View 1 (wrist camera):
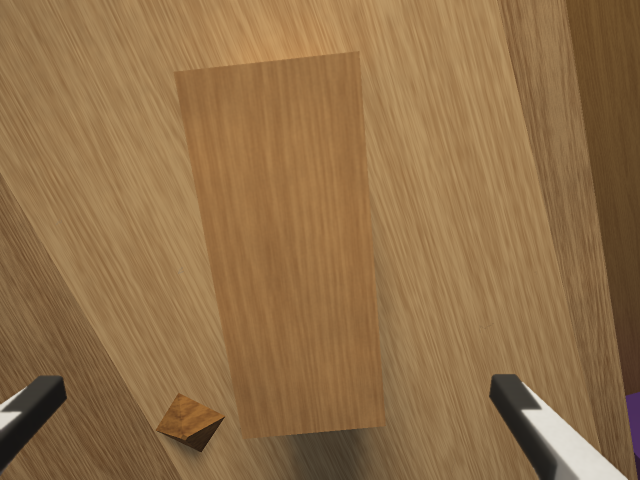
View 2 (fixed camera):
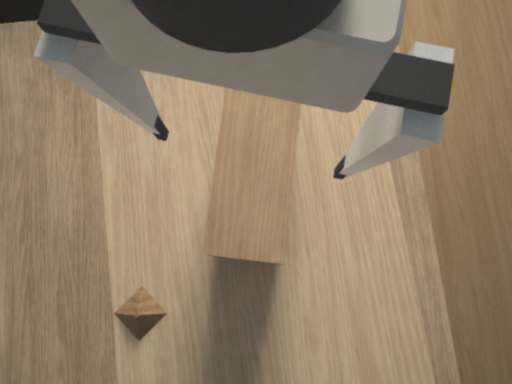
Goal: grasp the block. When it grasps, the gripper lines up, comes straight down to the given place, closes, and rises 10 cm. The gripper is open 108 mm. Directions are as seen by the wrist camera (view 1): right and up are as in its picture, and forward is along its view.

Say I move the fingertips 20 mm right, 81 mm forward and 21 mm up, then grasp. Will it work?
Yes.

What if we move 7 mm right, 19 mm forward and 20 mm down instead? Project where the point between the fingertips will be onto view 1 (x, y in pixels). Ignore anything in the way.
[309, 429]
